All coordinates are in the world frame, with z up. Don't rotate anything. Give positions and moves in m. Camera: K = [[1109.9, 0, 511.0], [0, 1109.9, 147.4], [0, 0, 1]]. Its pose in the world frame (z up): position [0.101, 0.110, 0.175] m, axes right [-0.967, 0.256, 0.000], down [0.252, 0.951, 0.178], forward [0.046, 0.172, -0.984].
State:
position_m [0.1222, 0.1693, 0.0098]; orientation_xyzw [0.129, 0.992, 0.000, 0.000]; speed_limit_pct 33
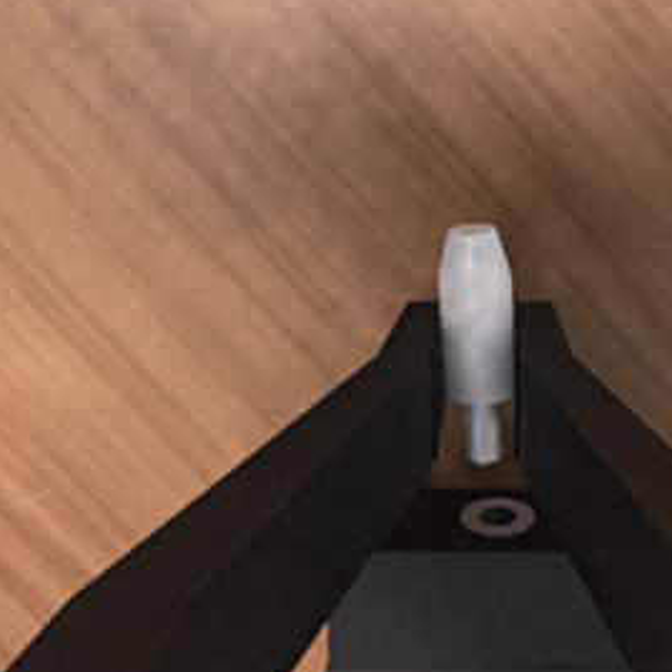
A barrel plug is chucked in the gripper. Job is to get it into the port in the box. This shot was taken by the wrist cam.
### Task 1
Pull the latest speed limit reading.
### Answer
33%
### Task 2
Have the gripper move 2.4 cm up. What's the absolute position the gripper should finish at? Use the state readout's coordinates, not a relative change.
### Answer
[0.1222, 0.1693, 0.0338]
